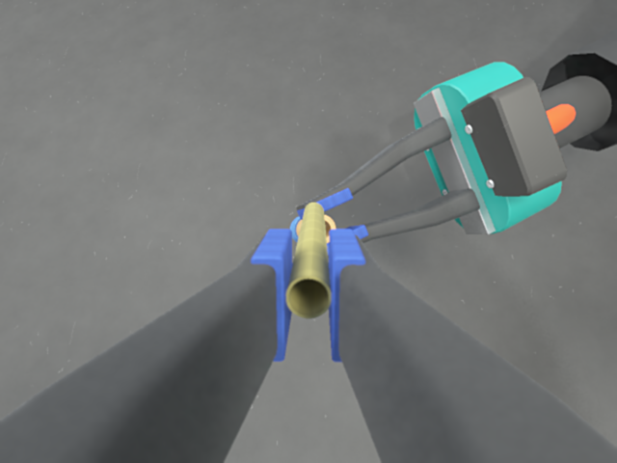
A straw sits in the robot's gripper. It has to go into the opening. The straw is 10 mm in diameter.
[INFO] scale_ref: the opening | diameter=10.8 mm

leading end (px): [314, 212]
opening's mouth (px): [321, 229]
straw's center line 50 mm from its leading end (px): [312, 234]
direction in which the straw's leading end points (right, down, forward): [0.02, -0.21, 0.98]
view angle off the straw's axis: 10 degrees
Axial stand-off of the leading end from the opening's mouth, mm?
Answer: Unclear when looking along the axis: about 0 to 20 mm. A side view would help.
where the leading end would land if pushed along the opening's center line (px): [309, 213]
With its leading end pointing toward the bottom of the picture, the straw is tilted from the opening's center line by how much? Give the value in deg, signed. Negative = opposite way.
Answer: -13
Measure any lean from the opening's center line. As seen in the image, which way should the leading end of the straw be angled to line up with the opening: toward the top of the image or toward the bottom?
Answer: bottom
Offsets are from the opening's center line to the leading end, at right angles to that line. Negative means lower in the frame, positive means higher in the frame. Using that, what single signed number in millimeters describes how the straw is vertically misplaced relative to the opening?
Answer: +8.6 mm
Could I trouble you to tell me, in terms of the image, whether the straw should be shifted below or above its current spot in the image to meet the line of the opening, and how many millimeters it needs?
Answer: Below, 8.6 mm
